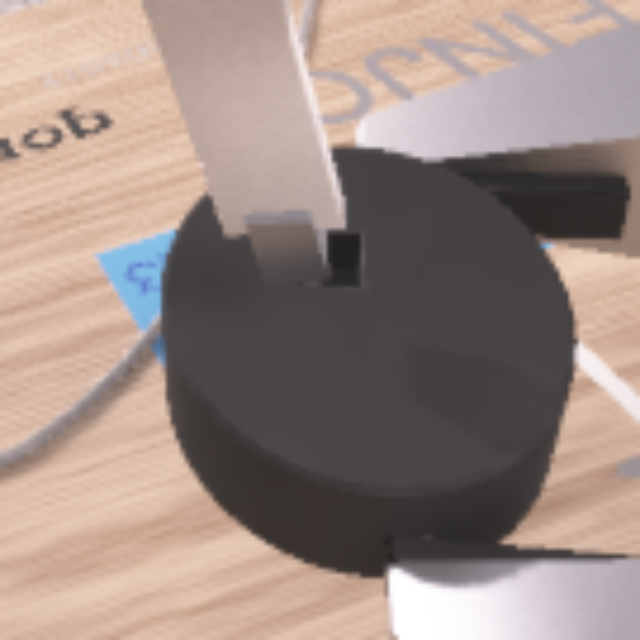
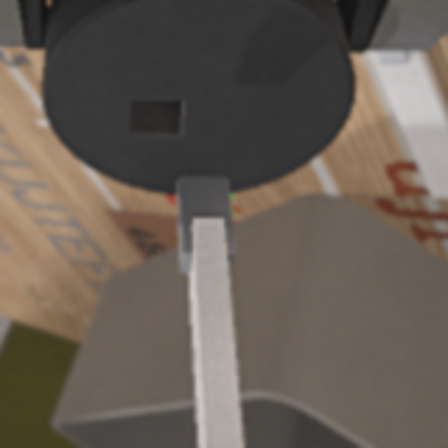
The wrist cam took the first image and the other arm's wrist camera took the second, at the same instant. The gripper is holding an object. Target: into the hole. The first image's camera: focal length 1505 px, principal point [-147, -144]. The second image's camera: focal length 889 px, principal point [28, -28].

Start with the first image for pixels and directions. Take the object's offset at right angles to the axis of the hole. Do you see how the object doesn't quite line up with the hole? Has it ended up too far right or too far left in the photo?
It's ended up too far left.
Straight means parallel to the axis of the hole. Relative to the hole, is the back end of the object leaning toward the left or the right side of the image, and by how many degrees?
Toward the left side, 11 degrees
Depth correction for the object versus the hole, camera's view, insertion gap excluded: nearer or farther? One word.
farther
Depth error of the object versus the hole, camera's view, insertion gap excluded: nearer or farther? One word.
nearer
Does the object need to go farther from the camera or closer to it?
Farther from the camera, by 5.4 mm.
